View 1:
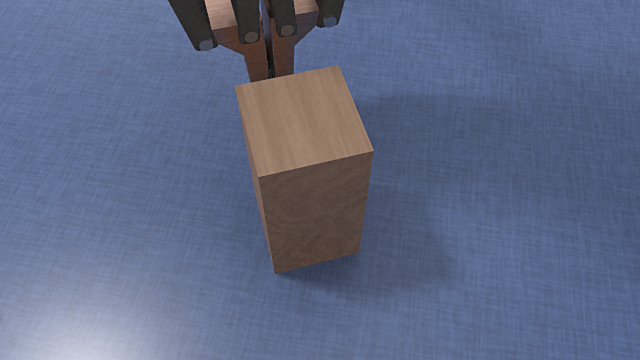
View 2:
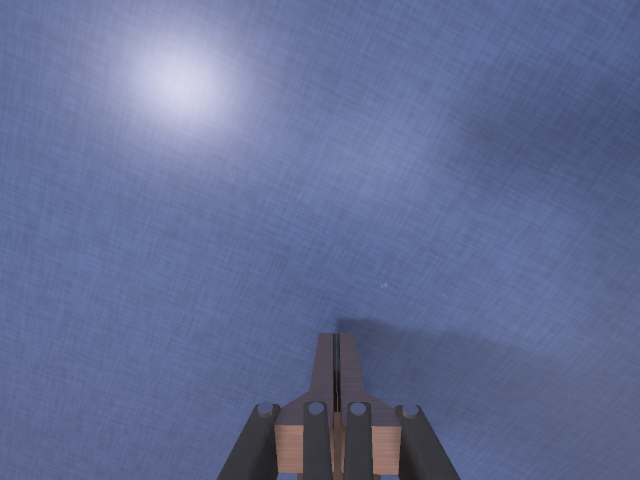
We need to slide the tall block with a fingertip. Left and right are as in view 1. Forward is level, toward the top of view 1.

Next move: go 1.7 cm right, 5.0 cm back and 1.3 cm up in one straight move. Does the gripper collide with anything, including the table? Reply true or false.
true
